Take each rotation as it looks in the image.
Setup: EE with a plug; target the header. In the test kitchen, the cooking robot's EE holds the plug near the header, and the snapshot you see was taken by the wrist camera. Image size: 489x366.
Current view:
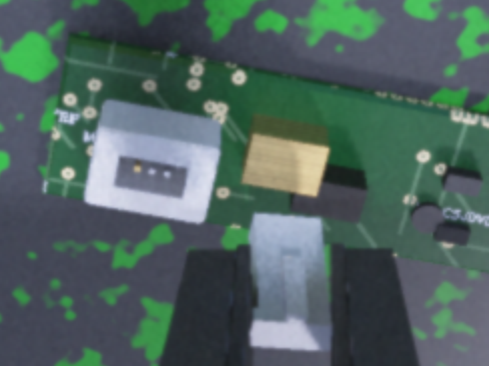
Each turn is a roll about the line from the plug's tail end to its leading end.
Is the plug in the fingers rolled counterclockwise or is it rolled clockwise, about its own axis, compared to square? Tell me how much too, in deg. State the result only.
11° clockwise

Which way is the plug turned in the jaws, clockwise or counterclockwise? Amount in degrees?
11° clockwise
